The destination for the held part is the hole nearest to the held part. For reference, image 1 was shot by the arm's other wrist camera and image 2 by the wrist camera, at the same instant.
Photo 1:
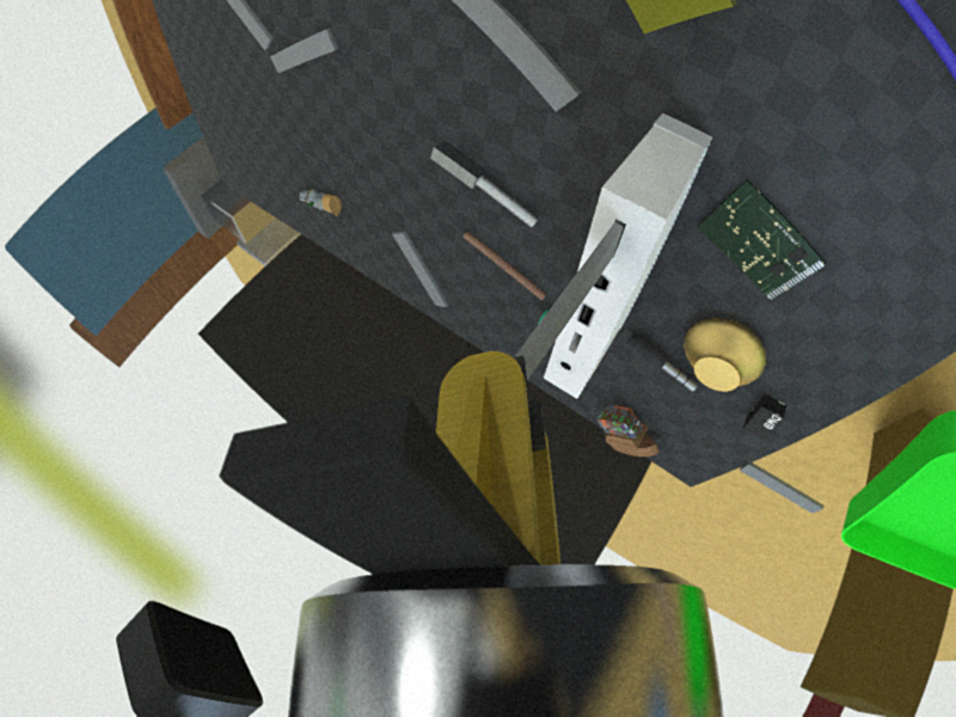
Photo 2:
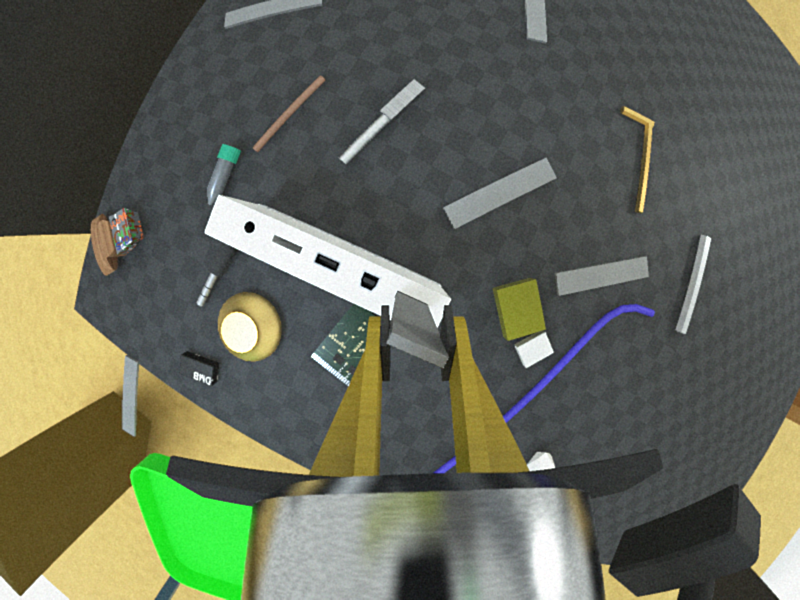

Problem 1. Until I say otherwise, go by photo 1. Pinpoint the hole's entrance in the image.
[614, 239]
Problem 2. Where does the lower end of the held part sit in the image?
[613, 241]
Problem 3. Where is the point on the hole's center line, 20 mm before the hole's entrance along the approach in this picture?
[590, 274]
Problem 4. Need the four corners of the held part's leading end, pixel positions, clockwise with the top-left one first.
[614, 221], [623, 226], [611, 259], [603, 255]
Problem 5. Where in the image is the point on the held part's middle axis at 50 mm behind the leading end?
[540, 343]
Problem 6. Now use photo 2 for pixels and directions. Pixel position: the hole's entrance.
[411, 301]
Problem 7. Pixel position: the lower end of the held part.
[411, 301]
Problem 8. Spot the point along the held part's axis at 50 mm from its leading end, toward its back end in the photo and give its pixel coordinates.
[414, 322]
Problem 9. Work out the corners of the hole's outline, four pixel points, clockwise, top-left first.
[397, 290], [428, 304], [425, 311], [394, 297]
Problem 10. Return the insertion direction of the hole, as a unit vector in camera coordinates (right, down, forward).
[0.01, -0.15, 0.99]
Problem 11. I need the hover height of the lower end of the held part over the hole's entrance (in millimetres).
1.5 mm
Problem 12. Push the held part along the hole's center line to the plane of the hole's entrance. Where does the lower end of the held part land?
[411, 301]
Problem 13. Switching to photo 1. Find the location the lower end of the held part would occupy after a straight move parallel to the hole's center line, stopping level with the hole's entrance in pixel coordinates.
[614, 239]
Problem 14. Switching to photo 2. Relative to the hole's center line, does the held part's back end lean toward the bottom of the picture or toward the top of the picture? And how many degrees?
Up, 0.3°
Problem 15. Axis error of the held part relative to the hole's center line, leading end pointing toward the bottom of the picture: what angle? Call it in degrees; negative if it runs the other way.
0.3
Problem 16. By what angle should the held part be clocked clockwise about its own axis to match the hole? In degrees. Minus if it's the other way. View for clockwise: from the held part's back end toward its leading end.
0.0
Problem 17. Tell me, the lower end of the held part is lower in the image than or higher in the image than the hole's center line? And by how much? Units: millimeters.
Lower, 0.1 mm
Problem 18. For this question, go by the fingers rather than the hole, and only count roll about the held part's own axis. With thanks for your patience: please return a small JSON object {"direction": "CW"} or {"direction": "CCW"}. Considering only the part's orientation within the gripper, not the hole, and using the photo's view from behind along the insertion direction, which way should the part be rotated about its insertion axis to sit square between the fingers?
{"direction": "CCW"}
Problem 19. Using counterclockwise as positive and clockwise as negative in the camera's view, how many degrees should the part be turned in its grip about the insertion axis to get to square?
+24.7°
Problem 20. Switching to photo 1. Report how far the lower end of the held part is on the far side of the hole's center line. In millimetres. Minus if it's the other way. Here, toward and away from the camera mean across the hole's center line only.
-0.1
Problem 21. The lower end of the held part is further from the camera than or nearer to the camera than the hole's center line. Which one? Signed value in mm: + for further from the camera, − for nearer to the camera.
-0.1
